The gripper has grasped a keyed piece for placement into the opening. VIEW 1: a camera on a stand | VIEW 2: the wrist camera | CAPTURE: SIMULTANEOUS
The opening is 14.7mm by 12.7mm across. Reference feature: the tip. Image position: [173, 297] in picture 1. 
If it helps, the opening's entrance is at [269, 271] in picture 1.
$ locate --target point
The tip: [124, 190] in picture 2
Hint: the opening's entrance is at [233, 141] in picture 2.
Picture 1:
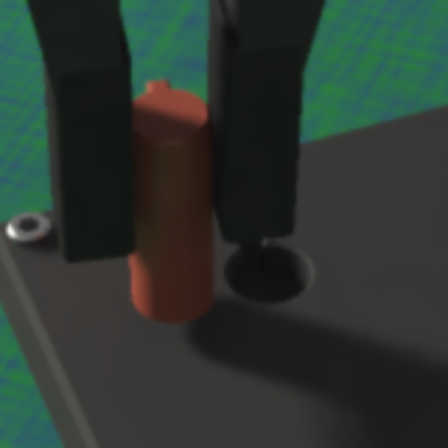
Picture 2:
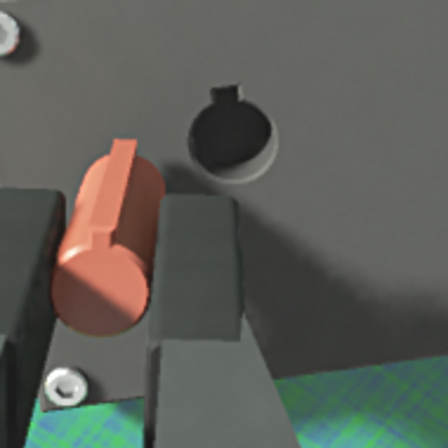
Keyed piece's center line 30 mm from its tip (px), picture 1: [168, 141]
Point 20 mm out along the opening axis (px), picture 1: [271, 174]
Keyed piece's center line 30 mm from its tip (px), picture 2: [103, 274]
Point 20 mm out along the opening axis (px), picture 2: [235, 189]
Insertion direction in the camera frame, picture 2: [-0.05, -0.25, 0.97]
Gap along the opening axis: 4 mm
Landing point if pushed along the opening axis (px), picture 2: [126, 180]
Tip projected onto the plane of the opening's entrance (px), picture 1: [174, 317]
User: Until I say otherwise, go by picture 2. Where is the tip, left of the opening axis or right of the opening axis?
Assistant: Left
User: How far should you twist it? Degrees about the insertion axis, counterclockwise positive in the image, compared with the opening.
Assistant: +11
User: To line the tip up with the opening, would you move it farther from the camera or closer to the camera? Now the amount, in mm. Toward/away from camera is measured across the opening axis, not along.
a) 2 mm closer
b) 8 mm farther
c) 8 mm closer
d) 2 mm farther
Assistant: c
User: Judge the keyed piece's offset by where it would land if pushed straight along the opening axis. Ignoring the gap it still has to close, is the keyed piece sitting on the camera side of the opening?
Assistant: No
